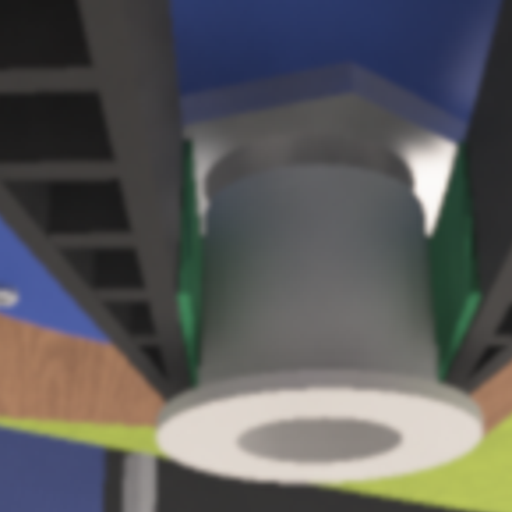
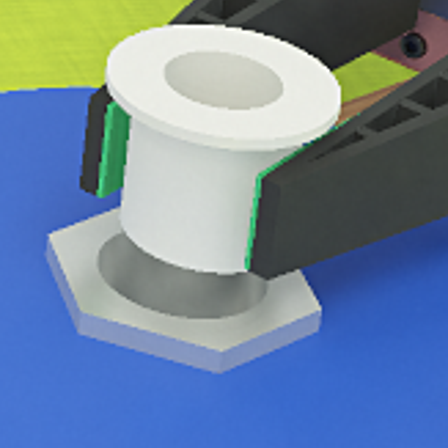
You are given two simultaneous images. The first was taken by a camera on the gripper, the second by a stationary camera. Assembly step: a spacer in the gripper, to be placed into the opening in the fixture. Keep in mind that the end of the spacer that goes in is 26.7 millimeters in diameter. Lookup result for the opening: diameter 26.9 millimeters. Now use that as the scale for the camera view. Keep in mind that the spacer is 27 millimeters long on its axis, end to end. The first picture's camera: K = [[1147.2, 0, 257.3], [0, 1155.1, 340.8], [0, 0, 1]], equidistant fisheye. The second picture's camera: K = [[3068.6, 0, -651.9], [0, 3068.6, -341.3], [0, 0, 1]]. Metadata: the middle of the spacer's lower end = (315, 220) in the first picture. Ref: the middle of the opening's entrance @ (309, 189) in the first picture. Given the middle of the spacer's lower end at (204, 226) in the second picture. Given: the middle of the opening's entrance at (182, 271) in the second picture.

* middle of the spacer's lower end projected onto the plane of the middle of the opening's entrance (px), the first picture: (313, 171)
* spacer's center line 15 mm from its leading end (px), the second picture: (214, 146)
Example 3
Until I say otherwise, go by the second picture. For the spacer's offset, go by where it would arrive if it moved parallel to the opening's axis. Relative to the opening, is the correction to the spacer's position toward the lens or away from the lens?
Toward the lens
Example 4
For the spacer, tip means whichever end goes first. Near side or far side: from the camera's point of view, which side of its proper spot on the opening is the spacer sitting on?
Far side
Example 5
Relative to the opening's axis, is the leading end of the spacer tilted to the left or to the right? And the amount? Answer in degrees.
0°
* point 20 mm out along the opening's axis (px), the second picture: (195, 164)
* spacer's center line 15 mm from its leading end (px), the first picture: (317, 338)
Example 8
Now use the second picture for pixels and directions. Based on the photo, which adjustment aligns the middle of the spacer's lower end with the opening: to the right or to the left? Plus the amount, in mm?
left, 2.6 mm
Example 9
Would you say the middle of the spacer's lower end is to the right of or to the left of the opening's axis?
right
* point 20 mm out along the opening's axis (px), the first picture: (312, 338)
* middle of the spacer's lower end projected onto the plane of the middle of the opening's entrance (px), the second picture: (199, 261)
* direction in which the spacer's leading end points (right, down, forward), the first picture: [0.00, -0.93, 0.36]
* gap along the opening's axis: 6.7 mm
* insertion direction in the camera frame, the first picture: [0.00, -0.93, 0.36]
